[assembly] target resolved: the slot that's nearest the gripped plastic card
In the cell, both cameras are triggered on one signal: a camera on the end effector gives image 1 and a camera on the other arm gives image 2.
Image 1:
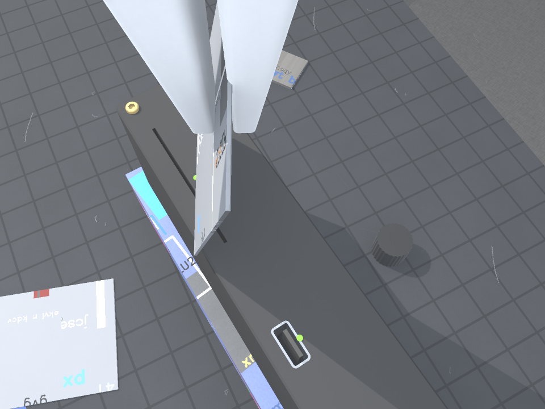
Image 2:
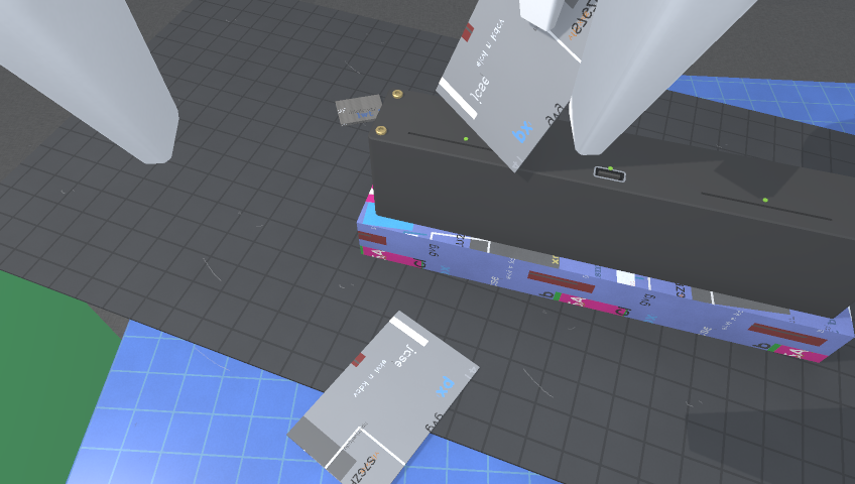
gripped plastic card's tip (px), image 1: (197, 177)
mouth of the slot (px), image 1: (187, 182)
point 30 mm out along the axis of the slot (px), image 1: (174, 135)
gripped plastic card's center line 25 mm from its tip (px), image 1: (203, 157)
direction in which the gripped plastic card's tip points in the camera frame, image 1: [-0.21, 0.19, 0.96]
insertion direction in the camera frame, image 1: [-0.01, 0.44, 0.90]
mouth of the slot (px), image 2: (464, 144)
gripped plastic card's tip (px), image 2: (474, 130)
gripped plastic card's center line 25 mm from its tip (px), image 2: (498, 92)
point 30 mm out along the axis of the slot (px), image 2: (468, 93)
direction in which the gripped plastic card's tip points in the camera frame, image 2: [-0.33, 0.50, 0.80]
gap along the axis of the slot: 0.7 cm
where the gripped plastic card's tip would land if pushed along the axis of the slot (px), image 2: (473, 141)
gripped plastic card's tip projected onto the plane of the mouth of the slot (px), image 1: (199, 186)
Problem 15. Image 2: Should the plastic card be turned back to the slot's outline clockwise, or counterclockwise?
counterclockwise
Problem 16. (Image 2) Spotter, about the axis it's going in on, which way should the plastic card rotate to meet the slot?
Counterclockwise
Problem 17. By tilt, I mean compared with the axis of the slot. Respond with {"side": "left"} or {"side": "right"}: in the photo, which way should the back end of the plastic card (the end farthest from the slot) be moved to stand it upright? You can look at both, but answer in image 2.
{"side": "left"}
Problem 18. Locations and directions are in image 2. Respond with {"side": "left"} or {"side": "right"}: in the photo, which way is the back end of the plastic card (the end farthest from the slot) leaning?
{"side": "right"}
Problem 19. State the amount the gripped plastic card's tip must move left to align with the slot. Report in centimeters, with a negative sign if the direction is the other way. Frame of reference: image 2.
0.4
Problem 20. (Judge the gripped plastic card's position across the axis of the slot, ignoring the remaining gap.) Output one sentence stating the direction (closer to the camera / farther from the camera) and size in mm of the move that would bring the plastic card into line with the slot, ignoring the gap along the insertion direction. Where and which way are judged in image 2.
Move it 2 mm closer to the camera.
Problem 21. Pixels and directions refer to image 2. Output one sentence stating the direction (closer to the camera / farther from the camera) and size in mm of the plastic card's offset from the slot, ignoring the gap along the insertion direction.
The plastic card is 2 mm farther from the camera.
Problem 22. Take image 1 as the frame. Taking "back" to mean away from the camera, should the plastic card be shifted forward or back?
back
